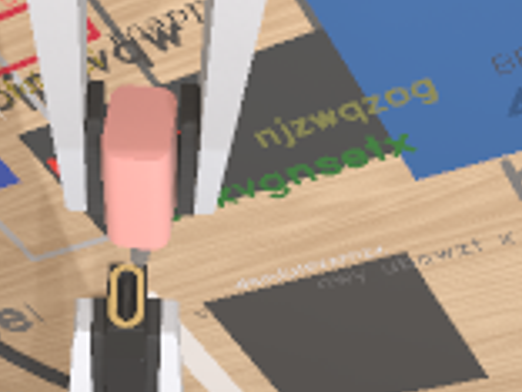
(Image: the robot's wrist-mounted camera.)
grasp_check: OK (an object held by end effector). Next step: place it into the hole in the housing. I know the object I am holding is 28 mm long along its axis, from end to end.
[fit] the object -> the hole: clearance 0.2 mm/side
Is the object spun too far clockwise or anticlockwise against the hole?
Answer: clockwise

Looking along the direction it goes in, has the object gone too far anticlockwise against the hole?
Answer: No

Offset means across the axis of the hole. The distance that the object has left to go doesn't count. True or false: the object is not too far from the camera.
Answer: False

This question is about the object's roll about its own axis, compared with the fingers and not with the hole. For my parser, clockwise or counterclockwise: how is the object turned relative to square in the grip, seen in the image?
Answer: clockwise

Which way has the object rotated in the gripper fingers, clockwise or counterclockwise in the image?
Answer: Clockwise

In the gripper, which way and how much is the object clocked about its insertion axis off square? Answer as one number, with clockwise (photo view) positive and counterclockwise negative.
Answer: 7°

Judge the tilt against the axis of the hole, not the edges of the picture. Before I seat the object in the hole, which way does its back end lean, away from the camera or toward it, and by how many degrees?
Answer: Toward the camera, by 5 degrees.

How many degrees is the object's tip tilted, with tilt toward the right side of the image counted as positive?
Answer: 2°

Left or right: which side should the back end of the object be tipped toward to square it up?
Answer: Right

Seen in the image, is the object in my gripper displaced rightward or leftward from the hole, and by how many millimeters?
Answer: Rightward, 2.1 mm
